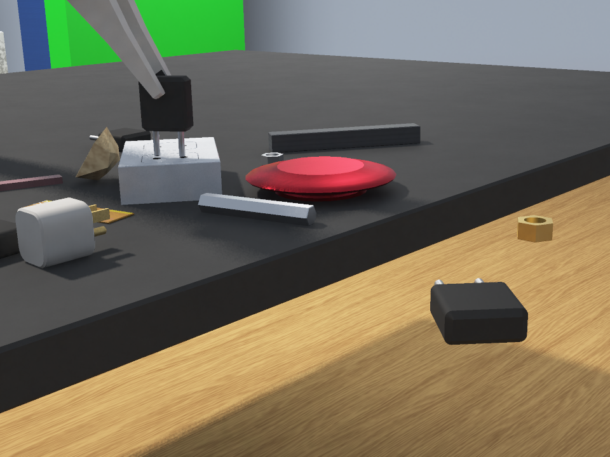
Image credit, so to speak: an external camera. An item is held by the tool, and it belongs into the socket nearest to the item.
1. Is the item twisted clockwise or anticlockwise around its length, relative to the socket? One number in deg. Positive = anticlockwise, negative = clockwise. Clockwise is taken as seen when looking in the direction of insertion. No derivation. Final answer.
-22
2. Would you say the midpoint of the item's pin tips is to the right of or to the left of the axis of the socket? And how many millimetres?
Left, 0.1 mm
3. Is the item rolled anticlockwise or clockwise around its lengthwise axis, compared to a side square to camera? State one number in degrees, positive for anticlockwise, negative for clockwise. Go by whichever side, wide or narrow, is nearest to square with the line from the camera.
-23
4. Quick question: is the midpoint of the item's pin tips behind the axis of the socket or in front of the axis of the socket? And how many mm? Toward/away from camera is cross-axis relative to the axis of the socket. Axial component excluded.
Unclear from this view: somewhere between 13.0 mm in front and 3.0 mm behind. I'd look again from closer, or from another side.
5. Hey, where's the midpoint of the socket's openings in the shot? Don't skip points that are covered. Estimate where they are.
(170, 157)
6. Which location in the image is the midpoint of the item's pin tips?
(169, 156)
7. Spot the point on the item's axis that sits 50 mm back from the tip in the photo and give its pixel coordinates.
(164, 85)
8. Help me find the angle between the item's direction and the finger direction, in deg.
33 deg
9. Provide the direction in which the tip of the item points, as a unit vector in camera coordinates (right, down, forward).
[0.02, 0.96, 0.28]
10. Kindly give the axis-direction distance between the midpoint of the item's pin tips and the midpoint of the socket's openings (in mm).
1.2 mm
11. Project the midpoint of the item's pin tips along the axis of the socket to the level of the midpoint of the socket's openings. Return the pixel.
(169, 157)
